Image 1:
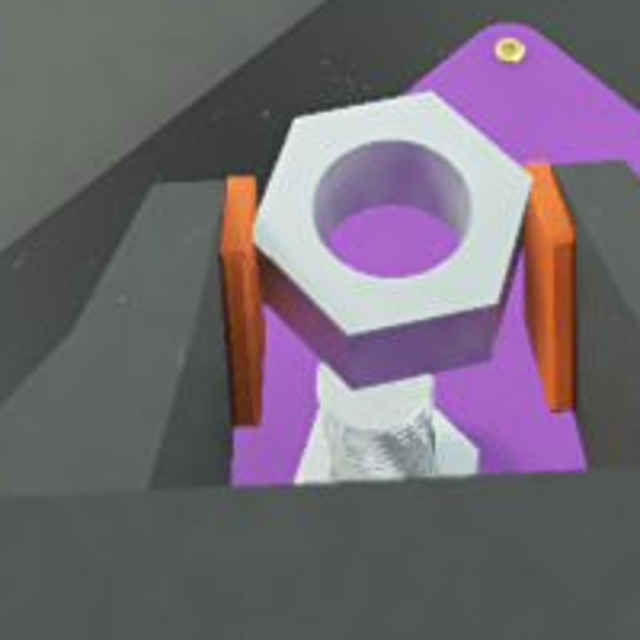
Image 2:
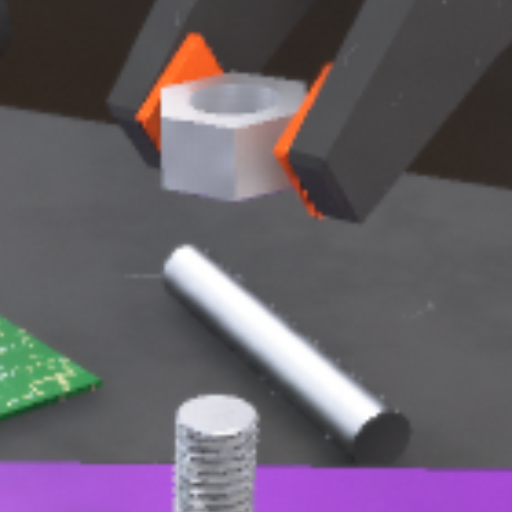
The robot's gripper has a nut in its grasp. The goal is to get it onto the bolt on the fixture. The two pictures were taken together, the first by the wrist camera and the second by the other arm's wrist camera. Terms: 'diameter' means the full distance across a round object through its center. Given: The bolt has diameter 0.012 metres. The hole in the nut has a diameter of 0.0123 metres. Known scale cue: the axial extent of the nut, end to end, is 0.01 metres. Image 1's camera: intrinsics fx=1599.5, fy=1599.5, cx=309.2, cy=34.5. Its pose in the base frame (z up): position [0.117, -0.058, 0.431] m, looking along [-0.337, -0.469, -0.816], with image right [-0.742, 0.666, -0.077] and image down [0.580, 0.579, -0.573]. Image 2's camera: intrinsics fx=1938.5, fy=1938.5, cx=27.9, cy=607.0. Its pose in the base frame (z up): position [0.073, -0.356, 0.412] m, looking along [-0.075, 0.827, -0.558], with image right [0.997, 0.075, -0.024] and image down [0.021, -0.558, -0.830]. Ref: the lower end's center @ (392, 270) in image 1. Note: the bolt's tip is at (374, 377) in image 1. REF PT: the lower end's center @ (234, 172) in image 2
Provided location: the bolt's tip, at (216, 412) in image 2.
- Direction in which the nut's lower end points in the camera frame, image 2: [0.07, 0.83, 0.55]
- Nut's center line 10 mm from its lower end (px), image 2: (233, 100)
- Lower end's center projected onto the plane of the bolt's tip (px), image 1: (404, 426)
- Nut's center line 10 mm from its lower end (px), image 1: (391, 208)
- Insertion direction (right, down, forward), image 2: [0.02, 0.83, 0.56]
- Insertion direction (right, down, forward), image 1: [0.08, 0.57, 0.82]
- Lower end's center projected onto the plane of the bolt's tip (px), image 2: (225, 394)
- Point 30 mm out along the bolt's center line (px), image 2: (223, 215)

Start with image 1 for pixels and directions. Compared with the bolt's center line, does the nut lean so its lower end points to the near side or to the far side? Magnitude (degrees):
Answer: Near side, 1 degree

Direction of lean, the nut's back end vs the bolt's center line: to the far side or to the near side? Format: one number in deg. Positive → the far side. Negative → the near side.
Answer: 1

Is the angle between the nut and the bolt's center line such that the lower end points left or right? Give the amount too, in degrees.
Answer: Left, 2 degrees

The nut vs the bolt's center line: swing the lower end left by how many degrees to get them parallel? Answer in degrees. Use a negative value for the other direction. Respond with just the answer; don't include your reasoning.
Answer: -2
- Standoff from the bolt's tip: 3.38 cm
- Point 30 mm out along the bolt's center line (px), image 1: (358, 237)

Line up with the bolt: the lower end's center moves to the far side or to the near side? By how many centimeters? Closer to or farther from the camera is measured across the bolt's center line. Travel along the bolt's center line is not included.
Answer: Far side, 0.53 cm

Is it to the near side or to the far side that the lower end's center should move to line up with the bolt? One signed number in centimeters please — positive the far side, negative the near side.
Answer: 0.53

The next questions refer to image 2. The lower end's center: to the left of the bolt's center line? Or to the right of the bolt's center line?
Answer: Right

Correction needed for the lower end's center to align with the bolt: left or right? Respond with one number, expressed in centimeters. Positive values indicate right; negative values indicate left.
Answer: -0.12
